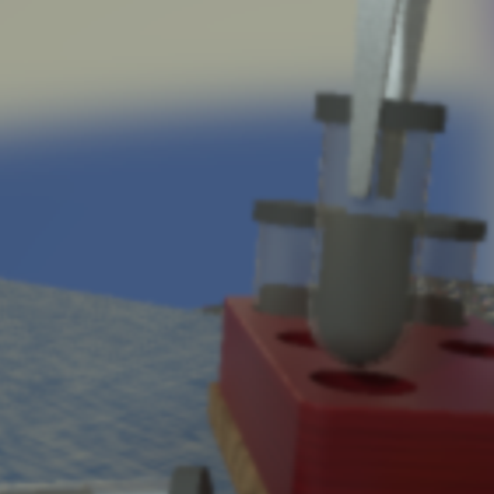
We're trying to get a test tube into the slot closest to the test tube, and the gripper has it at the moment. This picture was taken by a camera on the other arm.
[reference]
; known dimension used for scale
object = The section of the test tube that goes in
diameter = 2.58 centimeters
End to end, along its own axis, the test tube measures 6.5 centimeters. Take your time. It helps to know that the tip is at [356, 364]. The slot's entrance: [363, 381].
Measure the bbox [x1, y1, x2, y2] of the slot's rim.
[308, 368, 417, 395]
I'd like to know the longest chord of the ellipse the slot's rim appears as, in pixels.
110
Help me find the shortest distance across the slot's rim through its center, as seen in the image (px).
24
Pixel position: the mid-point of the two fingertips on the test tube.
[372, 197]
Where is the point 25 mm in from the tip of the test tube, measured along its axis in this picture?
[365, 265]
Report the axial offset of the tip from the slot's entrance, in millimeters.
4
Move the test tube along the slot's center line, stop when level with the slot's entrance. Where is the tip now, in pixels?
[354, 379]
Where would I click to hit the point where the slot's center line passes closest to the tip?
[365, 366]
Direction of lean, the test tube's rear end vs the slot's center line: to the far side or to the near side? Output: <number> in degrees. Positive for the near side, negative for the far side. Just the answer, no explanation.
2
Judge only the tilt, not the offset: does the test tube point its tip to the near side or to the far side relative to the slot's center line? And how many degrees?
2 degrees to the far side
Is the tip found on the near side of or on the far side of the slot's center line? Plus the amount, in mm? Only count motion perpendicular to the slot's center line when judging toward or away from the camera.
Unclear from this view: probably between 5 mm to the near side and 11 mm to the far side. A closer look or another angle would help.
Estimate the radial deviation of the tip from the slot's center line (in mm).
2
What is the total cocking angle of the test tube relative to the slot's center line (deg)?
3
